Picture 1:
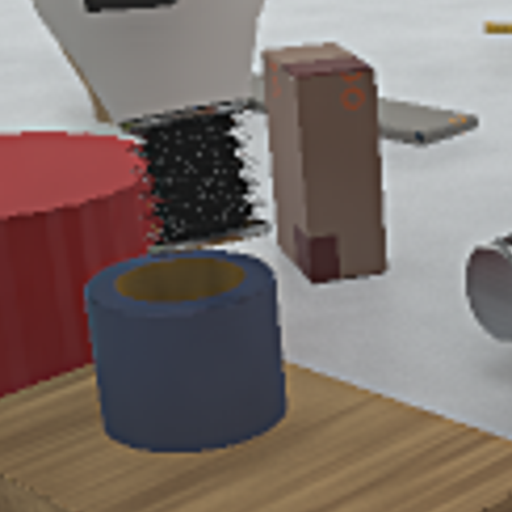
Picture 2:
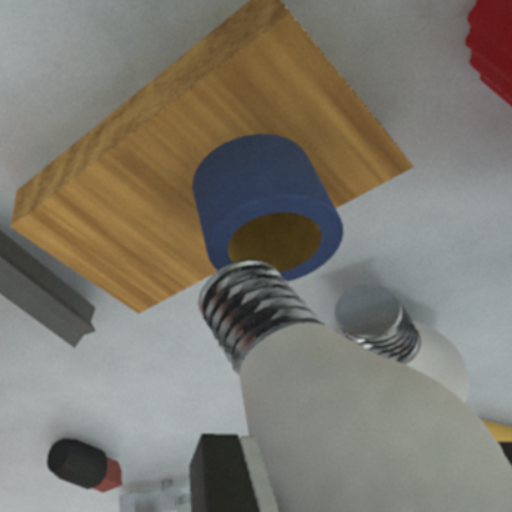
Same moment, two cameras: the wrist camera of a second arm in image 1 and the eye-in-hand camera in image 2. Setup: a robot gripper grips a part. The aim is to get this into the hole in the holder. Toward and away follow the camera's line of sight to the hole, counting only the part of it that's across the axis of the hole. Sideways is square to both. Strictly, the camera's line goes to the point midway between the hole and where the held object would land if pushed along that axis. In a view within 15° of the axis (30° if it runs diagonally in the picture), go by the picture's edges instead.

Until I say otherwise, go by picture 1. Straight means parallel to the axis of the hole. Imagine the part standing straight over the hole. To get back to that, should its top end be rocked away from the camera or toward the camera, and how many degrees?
Toward the camera, 16 degrees.
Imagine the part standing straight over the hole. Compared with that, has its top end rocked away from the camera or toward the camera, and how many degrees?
Away from the camera, 16 degrees.
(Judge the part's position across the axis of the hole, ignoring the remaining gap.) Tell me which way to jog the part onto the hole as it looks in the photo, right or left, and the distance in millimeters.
Left, 4.6 millimeters
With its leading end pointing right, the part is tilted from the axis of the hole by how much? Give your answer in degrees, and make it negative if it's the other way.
+7
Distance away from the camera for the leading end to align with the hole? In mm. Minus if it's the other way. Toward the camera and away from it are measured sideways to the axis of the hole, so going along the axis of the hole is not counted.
+8.2
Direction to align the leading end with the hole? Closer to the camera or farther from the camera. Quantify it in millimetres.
farther, 8.2 mm
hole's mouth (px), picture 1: [180, 279]
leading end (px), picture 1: [212, 244]
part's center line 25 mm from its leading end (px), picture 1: [167, 48]
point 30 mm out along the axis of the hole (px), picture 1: [154, 55]
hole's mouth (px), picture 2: [273, 244]
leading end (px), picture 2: [236, 291]
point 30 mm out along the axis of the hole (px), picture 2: [327, 388]
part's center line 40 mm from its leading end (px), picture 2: [390, 502]
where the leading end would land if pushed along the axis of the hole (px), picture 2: [229, 263]
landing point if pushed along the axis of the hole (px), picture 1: [217, 297]
